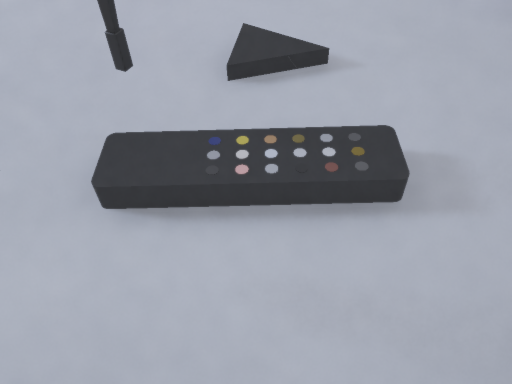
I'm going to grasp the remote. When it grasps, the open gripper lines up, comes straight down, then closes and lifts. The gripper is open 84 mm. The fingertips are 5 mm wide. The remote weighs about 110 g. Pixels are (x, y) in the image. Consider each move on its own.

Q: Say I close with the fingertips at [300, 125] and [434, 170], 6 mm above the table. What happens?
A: It slips out as the fingers close.

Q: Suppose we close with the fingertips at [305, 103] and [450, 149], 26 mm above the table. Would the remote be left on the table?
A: Yes

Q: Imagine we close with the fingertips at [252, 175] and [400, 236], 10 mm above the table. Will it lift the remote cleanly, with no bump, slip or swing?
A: No

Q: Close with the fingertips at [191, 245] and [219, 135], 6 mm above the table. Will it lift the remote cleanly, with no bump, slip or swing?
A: Yes

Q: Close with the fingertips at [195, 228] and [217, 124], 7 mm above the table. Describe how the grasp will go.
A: It's held firmly, and lifts cleanly.

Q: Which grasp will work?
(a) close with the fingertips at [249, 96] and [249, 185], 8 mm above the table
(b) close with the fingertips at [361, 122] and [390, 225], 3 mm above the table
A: (b)

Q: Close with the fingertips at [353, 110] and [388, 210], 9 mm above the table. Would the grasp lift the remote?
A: Yes.

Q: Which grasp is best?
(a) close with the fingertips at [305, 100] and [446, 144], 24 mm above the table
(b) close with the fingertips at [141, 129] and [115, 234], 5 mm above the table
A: (b)

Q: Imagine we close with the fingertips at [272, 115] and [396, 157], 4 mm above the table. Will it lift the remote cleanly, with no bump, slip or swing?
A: No

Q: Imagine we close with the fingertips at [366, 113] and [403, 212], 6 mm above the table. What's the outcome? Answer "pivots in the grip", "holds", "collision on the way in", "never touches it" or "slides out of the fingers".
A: holds
